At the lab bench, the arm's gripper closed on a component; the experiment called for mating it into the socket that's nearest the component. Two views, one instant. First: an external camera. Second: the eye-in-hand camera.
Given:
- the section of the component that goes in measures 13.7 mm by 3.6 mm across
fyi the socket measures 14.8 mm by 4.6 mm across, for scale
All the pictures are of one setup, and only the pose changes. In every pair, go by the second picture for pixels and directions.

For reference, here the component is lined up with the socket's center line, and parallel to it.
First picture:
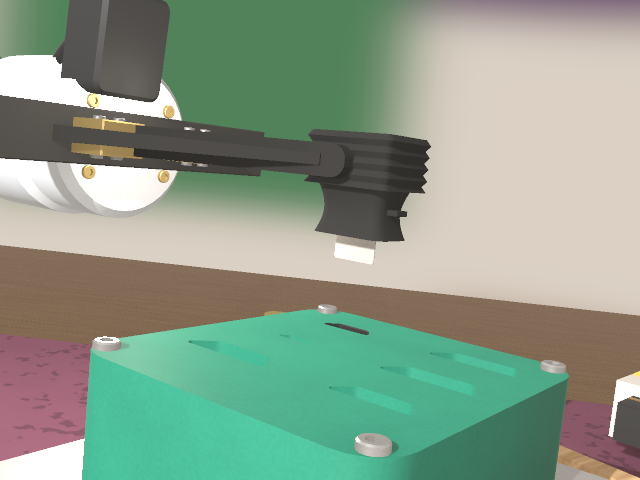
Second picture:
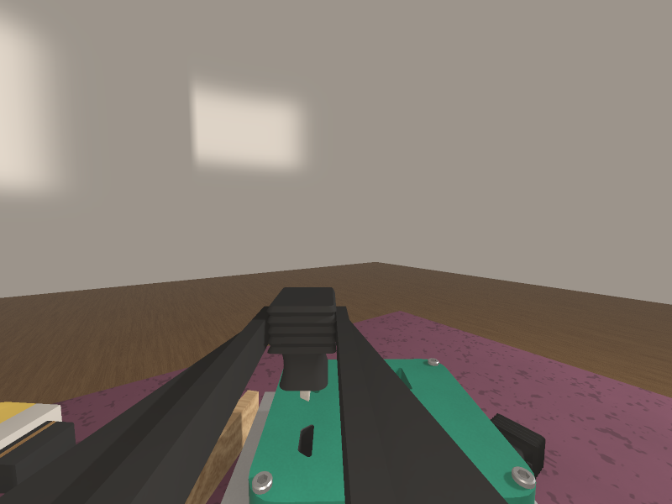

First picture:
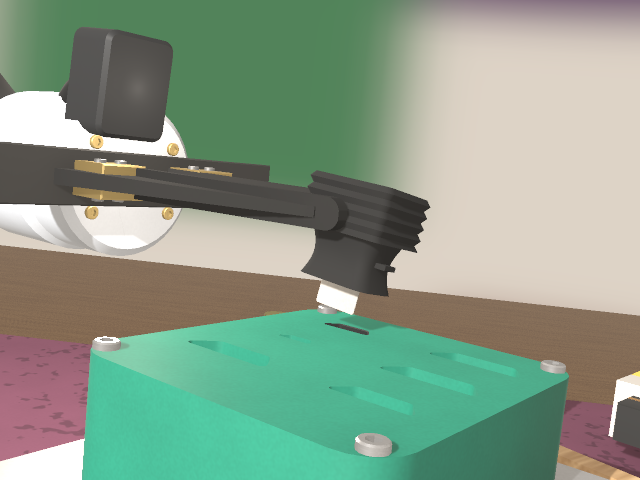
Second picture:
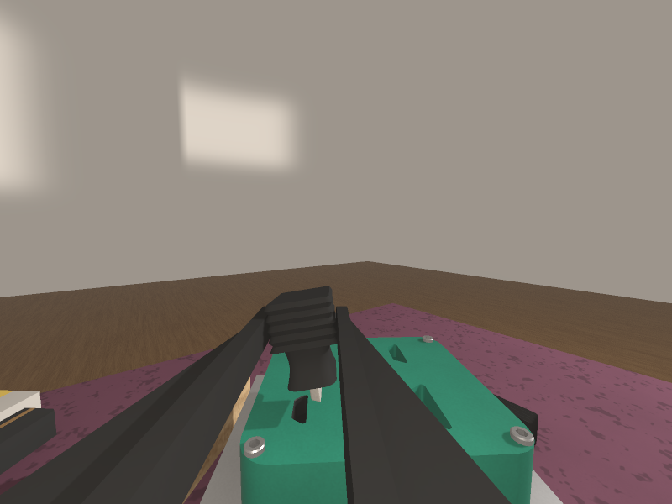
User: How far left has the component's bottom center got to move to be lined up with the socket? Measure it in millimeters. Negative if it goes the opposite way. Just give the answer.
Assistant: 6.1

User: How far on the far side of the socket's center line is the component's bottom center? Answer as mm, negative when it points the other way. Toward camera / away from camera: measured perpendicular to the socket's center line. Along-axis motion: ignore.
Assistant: -0.8
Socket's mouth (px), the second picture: (300, 408)
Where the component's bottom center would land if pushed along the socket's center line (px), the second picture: (316, 408)
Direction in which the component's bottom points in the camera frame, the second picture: [0.15, 0.99, 0.00]
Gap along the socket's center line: 6.4 mm

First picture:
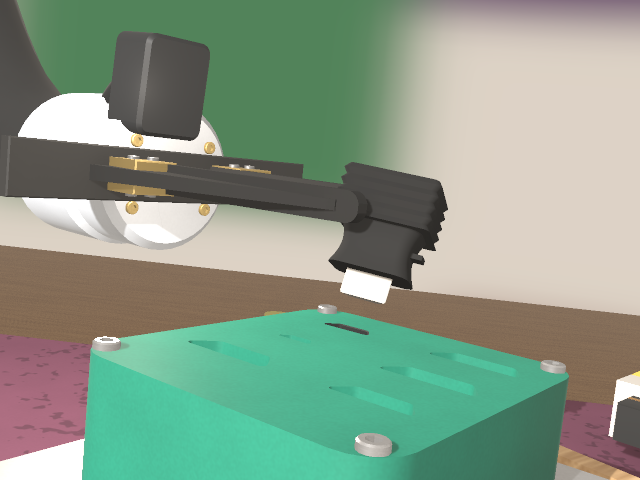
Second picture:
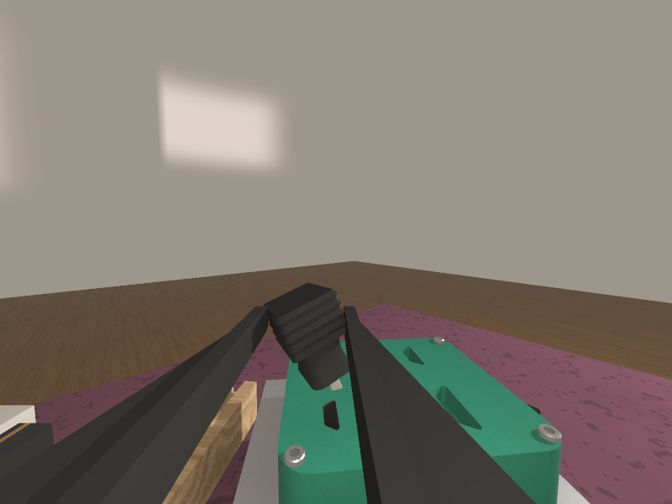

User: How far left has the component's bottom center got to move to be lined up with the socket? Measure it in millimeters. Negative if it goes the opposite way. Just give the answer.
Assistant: 0.3

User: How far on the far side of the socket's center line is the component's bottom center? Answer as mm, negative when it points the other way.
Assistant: 4.2
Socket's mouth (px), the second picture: (330, 414)
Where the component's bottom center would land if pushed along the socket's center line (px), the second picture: (331, 406)
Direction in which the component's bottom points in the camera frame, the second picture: [0.36, 0.92, 0.14]
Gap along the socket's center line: 9.5 mm
